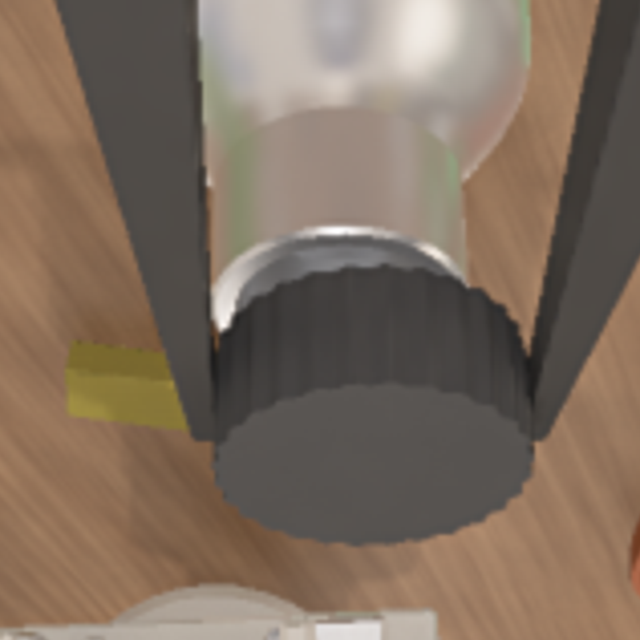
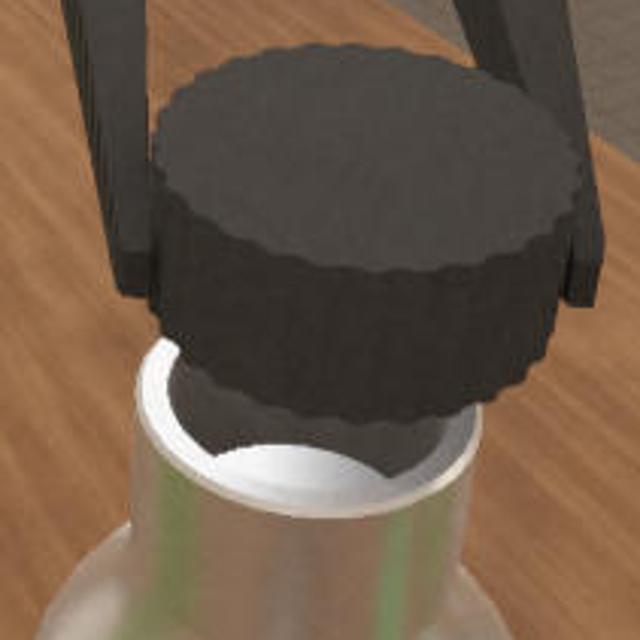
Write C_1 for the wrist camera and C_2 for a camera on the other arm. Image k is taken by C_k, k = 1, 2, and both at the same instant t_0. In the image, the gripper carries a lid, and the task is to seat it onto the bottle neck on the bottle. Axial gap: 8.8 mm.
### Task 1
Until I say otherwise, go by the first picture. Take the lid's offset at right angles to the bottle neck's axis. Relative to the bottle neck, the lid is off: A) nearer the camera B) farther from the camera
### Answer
A
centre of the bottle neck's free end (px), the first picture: [340, 311]
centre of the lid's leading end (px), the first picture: [369, 358]
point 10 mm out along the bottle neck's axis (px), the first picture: [342, 381]
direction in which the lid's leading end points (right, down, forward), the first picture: [0.00, -0.87, 0.50]
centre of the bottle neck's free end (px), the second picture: [308, 392]
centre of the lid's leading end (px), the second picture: [347, 292]
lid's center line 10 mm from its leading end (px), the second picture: [358, 196]
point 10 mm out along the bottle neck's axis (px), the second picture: [317, 301]
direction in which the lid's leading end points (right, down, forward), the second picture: [-0.01, 0.83, 0.55]
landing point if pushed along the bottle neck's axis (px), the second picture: [338, 371]
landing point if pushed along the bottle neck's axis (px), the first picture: [366, 295]
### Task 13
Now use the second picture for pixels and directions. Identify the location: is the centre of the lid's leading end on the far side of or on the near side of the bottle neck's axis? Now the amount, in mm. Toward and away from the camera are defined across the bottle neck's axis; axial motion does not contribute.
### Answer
far side, 3.5 mm
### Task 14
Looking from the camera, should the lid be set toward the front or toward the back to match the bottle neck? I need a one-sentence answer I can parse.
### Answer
It should be set toward the front.
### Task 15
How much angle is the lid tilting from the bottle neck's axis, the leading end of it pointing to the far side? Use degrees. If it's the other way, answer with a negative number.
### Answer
0
